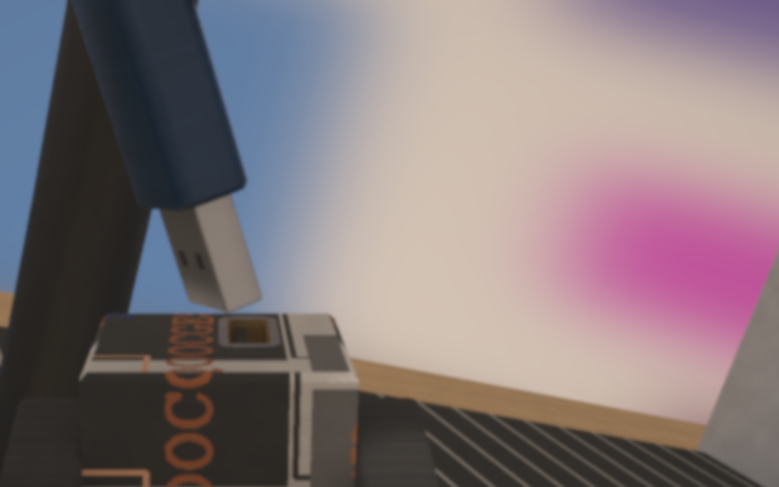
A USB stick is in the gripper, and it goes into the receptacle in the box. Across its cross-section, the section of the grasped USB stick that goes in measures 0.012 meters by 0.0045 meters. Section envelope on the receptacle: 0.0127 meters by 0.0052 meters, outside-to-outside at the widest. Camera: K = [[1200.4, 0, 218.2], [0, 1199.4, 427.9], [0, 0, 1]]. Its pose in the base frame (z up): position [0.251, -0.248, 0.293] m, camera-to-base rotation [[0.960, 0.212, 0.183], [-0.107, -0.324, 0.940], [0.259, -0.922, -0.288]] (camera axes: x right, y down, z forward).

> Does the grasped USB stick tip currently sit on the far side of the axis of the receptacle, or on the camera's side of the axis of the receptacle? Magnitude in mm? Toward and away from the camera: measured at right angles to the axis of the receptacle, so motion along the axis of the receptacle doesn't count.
Camera's side, 16 mm
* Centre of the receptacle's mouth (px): (248, 331)
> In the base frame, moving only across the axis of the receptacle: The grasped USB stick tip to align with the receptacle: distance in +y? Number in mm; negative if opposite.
16
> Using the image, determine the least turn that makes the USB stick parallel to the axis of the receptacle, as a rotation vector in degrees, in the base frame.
[2, 17, 1]
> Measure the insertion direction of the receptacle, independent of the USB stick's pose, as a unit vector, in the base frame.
[0.26, 0.00, -0.97]
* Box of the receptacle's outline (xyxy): [227, 319, 271, 344]
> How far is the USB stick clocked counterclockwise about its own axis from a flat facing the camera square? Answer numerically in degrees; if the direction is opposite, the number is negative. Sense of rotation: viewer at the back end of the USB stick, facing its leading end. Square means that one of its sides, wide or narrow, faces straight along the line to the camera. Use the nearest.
18.8
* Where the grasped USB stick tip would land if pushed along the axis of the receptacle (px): (224, 366)
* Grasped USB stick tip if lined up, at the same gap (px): (249, 271)
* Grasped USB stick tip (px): (224, 301)
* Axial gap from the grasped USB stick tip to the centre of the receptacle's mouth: 8 mm
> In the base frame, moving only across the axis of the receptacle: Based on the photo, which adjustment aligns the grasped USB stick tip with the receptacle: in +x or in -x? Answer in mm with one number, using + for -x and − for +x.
-5
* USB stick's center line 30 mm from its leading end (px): (139, 30)
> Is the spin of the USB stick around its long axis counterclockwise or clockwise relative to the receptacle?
Counterclockwise
